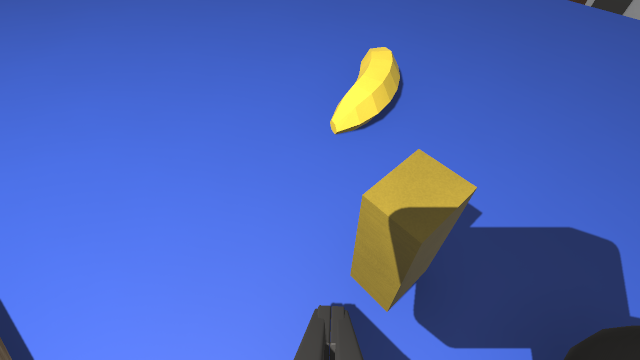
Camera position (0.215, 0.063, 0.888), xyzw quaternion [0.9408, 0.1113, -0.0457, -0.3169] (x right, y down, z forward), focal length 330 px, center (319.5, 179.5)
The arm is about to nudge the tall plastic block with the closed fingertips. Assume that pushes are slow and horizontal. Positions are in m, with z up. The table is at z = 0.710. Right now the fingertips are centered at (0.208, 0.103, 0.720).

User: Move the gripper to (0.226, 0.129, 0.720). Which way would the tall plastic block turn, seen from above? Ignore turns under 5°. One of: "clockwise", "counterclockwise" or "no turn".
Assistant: no turn

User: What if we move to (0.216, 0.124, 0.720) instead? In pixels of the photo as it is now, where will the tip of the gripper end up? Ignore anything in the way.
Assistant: (354, 287)

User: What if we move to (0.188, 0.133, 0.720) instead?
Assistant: (306, 259)

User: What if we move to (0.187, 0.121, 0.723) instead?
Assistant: (299, 277)

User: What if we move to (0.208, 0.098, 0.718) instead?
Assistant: (328, 337)

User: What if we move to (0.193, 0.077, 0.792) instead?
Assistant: (257, 341)
